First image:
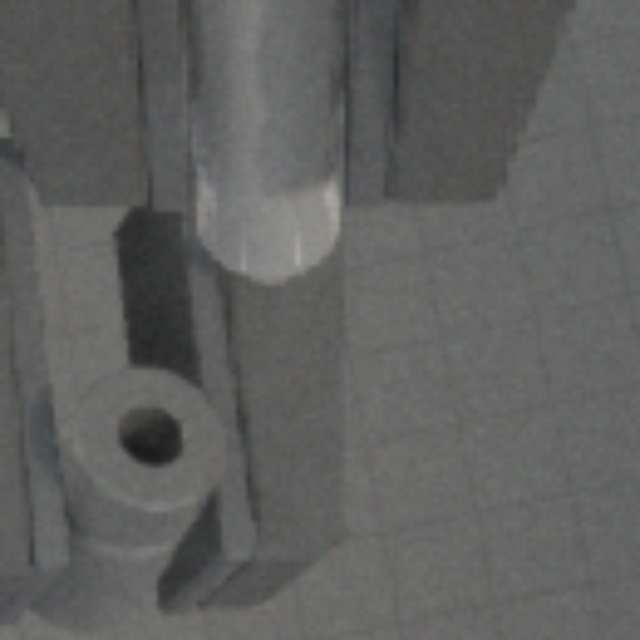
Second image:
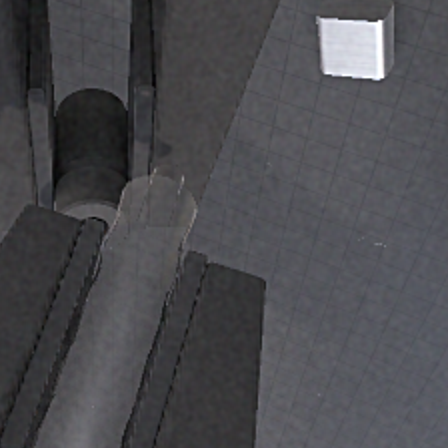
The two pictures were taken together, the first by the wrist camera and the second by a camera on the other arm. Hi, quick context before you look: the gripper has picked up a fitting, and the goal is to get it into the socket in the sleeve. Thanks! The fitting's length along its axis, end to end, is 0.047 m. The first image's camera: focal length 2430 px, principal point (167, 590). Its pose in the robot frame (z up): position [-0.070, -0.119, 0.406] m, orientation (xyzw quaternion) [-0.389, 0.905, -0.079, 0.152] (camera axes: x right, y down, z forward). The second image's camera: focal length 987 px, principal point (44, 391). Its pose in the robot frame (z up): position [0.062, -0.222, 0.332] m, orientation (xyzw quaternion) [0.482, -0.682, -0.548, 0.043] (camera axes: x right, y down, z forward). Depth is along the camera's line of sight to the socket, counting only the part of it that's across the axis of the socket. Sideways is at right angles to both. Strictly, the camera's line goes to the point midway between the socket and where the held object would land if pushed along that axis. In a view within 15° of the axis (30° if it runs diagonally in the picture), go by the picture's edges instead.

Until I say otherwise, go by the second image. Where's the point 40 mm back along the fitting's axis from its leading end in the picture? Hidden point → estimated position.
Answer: (82, 431)
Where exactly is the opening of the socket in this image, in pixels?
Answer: (92, 228)
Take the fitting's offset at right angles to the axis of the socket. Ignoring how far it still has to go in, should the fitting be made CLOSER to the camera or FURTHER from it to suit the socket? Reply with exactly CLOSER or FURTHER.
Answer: FURTHER
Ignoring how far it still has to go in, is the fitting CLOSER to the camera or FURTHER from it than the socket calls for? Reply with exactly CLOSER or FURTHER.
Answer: CLOSER
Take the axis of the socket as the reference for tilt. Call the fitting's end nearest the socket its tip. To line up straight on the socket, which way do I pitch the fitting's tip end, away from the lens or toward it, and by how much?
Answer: Toward the lens, 4°
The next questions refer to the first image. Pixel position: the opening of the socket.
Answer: (152, 435)
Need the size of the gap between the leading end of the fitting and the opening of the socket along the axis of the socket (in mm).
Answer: 1.9 mm
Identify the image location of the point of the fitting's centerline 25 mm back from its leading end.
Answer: (267, 37)
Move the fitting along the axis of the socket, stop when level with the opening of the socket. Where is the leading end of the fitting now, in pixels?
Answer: (261, 275)
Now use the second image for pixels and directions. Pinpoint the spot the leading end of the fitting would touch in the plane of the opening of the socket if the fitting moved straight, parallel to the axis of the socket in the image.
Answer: (168, 164)
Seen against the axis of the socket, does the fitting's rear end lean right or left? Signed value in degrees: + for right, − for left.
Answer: -16
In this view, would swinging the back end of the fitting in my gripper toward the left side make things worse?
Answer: Yes
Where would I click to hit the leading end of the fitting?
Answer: (168, 174)
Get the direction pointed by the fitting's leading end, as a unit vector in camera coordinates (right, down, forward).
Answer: [0.30, -0.79, 0.54]
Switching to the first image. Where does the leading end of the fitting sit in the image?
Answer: (268, 261)
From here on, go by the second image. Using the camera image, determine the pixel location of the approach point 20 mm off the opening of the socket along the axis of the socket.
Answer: (94, 347)
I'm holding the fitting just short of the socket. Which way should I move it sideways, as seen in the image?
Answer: Left.
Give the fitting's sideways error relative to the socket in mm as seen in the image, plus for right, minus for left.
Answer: +10.3 mm
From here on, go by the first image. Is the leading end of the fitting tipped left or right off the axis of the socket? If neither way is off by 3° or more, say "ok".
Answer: Right
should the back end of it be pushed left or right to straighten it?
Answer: right
